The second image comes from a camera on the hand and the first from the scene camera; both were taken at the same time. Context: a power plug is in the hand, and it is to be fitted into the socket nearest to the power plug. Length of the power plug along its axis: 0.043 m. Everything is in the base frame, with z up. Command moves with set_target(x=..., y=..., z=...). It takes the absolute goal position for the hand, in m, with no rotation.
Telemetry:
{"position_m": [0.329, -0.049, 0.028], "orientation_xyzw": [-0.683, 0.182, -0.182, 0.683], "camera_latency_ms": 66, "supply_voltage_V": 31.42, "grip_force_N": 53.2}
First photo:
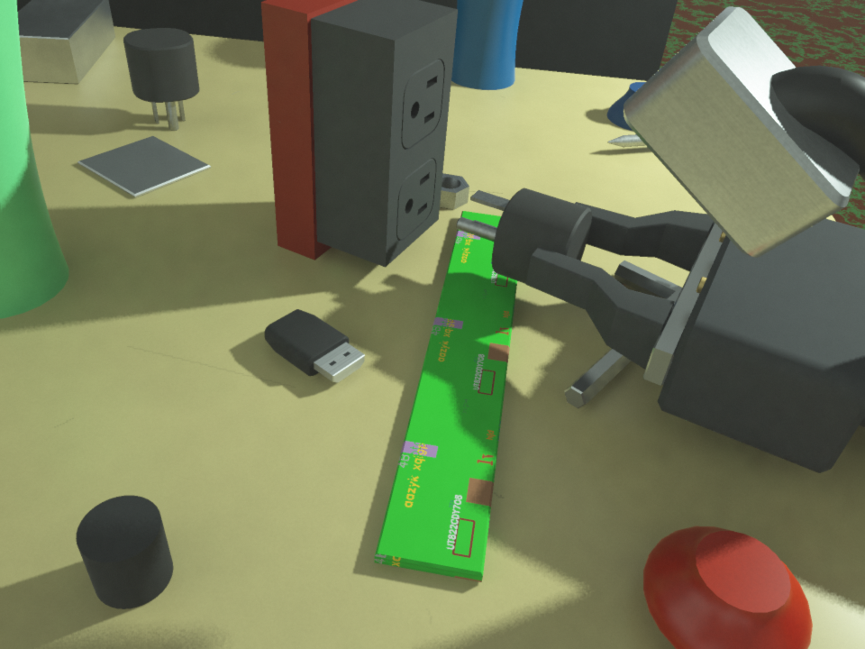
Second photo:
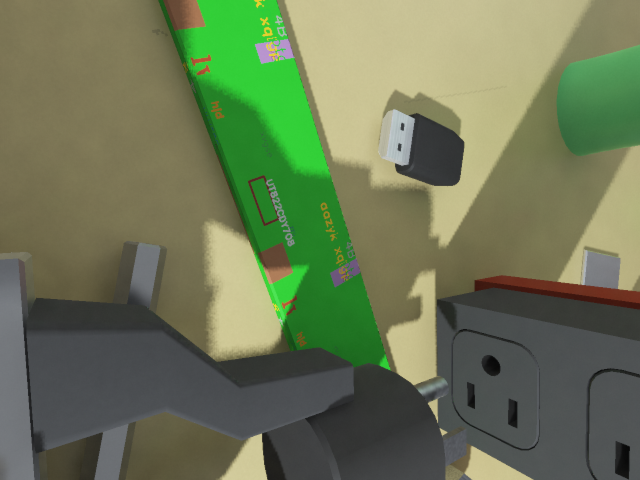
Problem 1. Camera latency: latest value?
66 ms
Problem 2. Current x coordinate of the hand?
0.329 m
